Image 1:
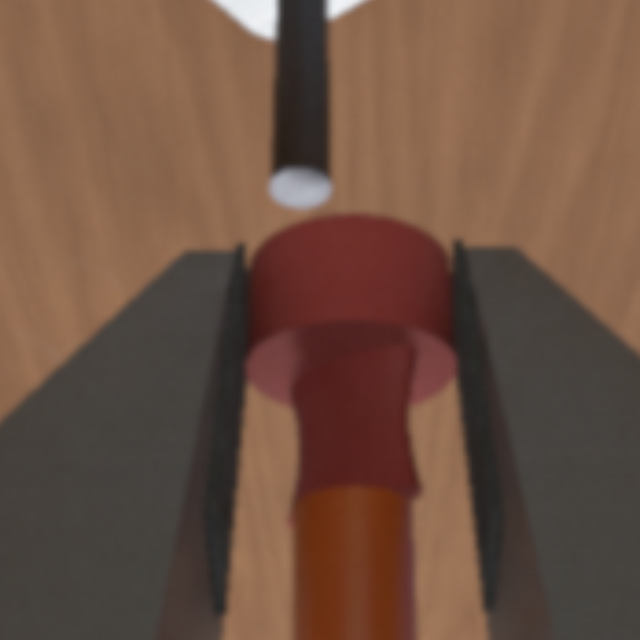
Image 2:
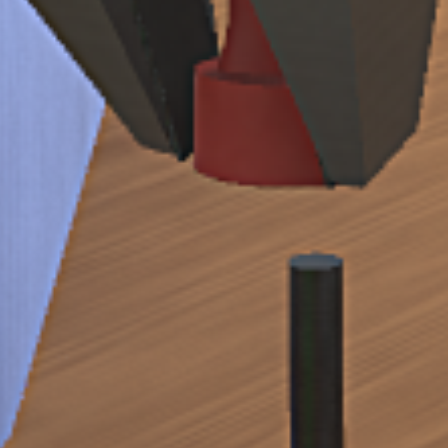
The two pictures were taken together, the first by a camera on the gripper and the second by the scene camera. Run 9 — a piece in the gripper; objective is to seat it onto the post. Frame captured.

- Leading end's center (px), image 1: [350, 267]
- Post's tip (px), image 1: [300, 188]
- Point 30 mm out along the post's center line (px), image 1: [297, 498]
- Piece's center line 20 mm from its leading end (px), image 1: [353, 489]
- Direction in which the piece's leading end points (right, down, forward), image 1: [0.00, -0.84, 0.54]
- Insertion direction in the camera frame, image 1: [-0.01, -0.80, 0.60]
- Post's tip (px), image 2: [315, 261]
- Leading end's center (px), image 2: [279, 170]
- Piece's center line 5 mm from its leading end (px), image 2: [280, 119]
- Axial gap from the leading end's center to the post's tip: 8.5 mm
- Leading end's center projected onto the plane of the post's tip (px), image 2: [280, 254]
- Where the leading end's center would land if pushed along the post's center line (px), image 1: [348, 188]

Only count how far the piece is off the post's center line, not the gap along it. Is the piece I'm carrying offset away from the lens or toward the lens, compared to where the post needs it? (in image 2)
It's offset away from the lens.

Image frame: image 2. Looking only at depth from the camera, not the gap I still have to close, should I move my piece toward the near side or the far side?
Toward the near side.

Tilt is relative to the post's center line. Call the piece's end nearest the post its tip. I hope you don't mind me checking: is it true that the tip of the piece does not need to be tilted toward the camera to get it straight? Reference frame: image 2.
Yes

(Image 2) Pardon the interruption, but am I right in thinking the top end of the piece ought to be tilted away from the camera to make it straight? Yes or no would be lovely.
No

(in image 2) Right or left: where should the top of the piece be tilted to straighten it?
left

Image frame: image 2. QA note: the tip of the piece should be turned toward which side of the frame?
Right
